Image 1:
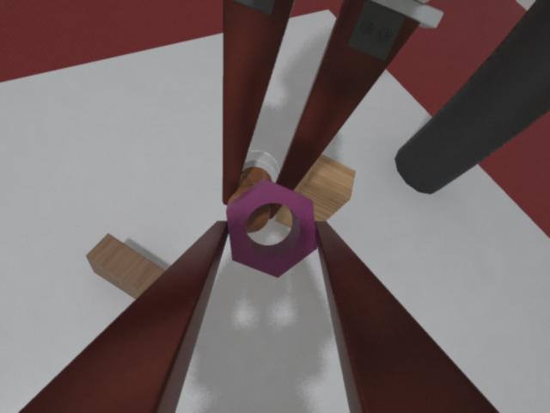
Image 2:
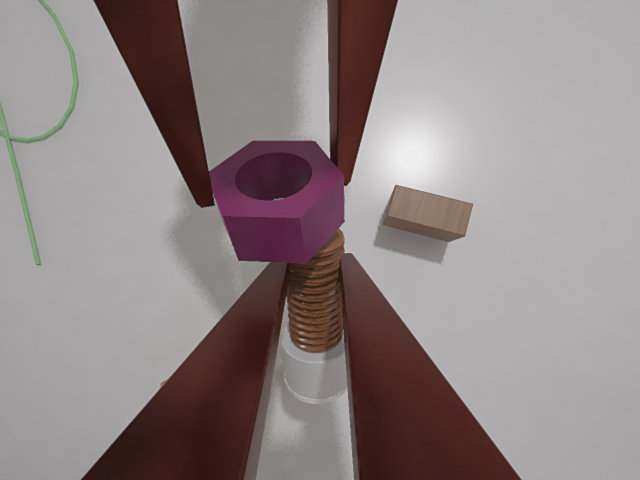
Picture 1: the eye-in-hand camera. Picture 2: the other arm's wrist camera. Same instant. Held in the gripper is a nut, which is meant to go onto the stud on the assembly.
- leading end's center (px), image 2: (282, 220)
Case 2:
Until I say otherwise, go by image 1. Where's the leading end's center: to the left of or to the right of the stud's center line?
right
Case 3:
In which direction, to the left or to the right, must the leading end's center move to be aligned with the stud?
left
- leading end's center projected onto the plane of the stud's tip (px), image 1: (268, 215)
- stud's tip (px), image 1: (247, 214)
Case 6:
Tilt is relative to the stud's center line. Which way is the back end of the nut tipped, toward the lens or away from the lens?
Toward the lens
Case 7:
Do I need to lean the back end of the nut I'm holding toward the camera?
No.
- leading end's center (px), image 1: (268, 221)
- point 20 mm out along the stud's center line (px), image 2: (311, 185)
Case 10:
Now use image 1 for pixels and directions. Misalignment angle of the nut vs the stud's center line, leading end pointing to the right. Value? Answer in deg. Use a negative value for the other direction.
-5.0
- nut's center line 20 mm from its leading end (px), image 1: (272, 230)
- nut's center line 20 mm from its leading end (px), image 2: (273, 175)
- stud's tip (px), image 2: (313, 235)
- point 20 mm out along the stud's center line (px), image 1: (243, 231)
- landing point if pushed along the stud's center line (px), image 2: (283, 239)
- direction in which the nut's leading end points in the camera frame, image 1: [-0.13, -0.14, 0.98]
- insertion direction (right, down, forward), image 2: [0.01, 0.86, 0.52]
